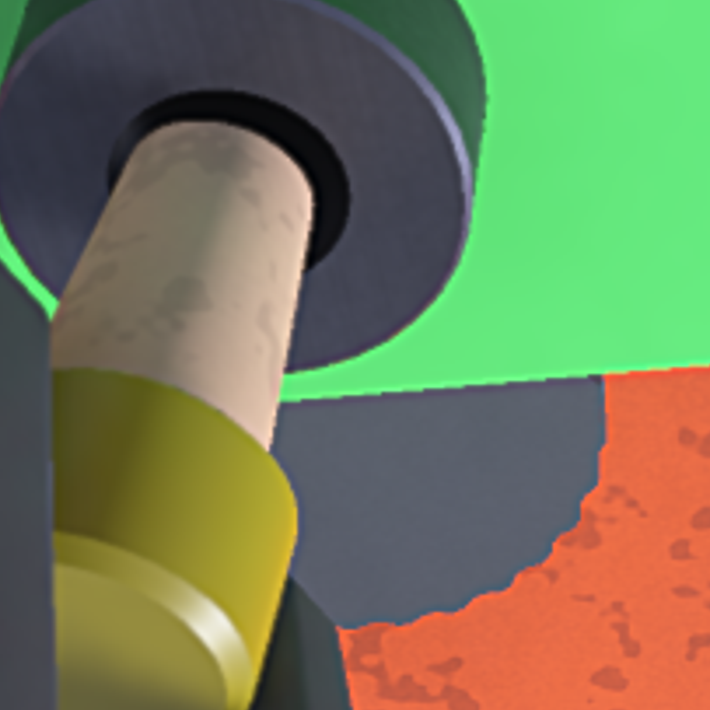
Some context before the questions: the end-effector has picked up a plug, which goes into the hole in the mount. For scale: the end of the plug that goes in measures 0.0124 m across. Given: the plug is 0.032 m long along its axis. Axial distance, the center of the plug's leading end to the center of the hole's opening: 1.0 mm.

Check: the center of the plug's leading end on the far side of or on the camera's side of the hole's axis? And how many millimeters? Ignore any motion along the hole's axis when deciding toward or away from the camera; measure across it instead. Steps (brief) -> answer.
Tip at (219, 191), hole at (229, 190)
Gap along the axis ≈ 1.0 mm
Pushed straight in, it lands at (222, 180)
Its miss has a component of 9.0 px towards the camera
Scale that way ≈ 15.22 px/mm
Offset = 9.0 / 15.22 = 0.6 mm
Answer: 0.6 mm to the camera's side

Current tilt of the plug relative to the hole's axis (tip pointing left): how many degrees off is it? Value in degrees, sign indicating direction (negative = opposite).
-4

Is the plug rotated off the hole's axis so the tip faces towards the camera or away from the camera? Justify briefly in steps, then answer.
If it were straight, the plug would be seen about 37° from end-on
It's seen about 46° from end-on
Its tail end leans 46 - 37 = 9° away from the camera, so its tip points towards the camera
Answer: towards

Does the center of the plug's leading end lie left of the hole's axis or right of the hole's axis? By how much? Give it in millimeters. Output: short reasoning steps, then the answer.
Tip at (219, 191), hole at (229, 190)
Gap along the axis ≈ 1.0 mm
Pushed straight in, it lands at (222, 180)
Its miss has a component of 8.8 px left
Scale that way ≈ 19.16 px/mm
Offset = 8.8 / 19.16 = 0.5 mm
Answer: 0.5 mm left

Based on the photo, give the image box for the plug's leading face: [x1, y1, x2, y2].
[128, 122, 311, 257]

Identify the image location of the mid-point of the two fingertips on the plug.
(121, 463)

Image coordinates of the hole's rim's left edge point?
(108, 162)

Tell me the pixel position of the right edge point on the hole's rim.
(348, 219)

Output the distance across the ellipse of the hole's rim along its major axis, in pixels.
247

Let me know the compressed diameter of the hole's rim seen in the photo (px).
195

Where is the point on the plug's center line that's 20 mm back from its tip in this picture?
(126, 475)

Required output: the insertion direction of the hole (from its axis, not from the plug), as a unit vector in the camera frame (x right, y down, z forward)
[0.03, -0.65, 0.76]

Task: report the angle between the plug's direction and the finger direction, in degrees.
23

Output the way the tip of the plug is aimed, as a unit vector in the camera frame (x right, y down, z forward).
[0.13, -0.75, 0.65]
